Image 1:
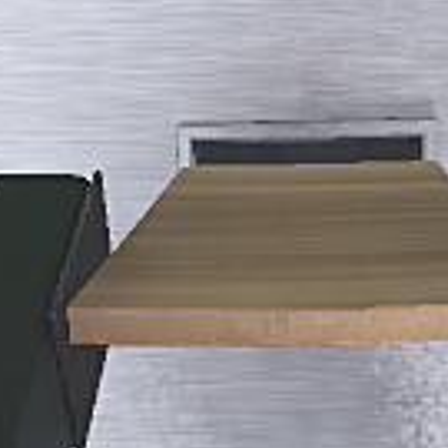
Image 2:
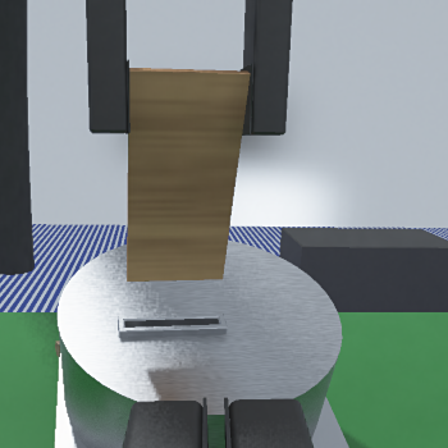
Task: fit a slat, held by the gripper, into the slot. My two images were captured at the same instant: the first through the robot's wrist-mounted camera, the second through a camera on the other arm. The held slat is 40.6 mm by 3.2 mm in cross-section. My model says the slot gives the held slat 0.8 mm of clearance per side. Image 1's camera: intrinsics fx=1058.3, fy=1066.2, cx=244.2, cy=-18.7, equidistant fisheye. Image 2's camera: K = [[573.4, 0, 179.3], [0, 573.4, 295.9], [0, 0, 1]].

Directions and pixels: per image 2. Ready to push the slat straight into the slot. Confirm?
Yes. It's lined up and straight, so push it straight in.
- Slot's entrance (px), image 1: (308, 152)
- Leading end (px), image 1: (309, 174)
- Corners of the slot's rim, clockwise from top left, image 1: (192, 141), (423, 135), (424, 161), (193, 167)
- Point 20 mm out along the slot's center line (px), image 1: (308, 167)
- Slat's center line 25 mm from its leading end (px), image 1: (310, 201)
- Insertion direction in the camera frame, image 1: [0.06, 0.03, 1.00]
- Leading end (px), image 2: (175, 278)
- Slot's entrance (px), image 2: (172, 321)
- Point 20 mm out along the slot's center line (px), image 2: (175, 285)
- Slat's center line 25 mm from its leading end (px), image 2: (178, 227)
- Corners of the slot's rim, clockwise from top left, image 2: (124, 319), (218, 316), (220, 323), (125, 326)
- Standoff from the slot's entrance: 22.9 mm
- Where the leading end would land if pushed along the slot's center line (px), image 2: (172, 320)
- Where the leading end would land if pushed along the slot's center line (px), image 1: (309, 155)
